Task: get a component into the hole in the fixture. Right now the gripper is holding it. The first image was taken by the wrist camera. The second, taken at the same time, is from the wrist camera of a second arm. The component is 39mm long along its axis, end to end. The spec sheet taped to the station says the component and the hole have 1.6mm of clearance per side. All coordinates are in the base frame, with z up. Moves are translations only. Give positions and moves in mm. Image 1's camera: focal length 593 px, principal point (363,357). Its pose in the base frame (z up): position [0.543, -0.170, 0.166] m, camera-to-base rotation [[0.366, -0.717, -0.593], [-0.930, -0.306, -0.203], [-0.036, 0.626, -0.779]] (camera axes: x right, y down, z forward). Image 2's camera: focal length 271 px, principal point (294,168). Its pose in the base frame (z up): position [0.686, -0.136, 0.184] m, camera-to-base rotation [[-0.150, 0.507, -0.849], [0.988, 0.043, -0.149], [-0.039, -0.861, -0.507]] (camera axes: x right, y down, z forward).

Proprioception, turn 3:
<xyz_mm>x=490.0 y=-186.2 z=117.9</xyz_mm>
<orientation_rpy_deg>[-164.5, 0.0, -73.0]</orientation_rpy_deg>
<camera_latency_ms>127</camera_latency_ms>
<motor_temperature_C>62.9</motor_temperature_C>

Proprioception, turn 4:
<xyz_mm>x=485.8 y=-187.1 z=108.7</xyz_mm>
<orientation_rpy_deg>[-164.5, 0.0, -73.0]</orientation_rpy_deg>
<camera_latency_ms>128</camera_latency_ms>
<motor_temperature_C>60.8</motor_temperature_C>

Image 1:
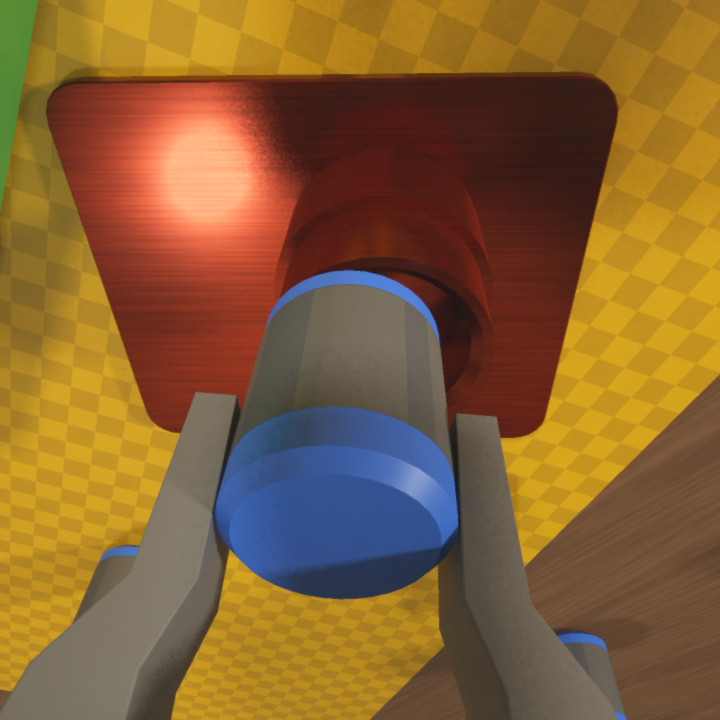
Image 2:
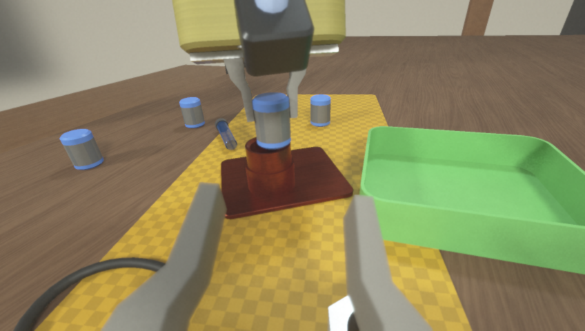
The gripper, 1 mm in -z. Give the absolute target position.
x=485.8 y=-187.1 z=107.7

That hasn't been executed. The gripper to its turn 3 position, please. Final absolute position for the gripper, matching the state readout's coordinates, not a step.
x=490.0 y=-186.2 z=117.9
